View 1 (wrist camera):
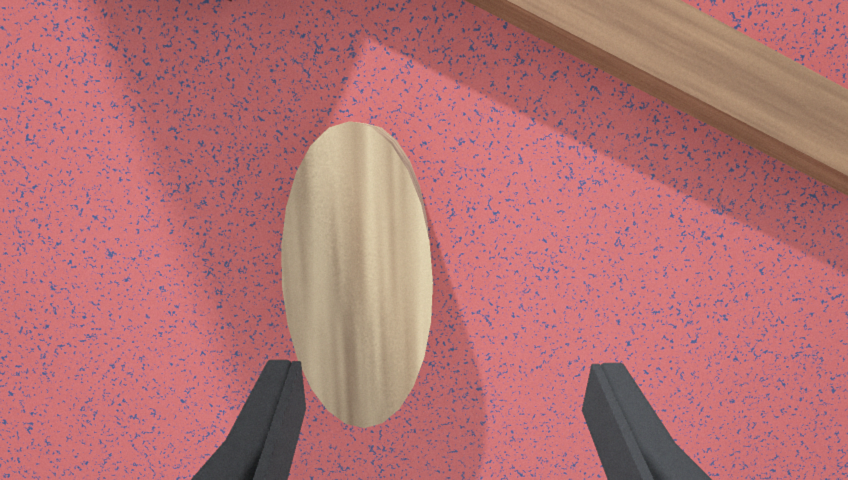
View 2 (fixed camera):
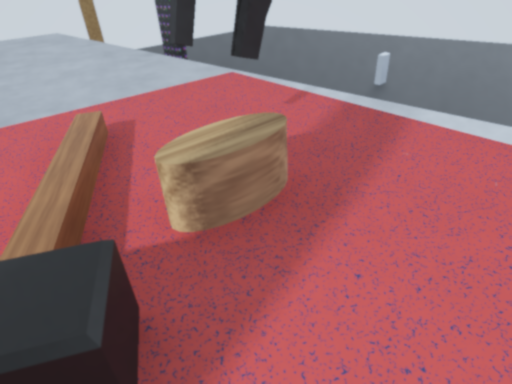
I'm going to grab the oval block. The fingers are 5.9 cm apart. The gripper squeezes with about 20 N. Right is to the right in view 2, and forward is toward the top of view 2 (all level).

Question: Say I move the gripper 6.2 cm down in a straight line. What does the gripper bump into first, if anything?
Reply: The oval block
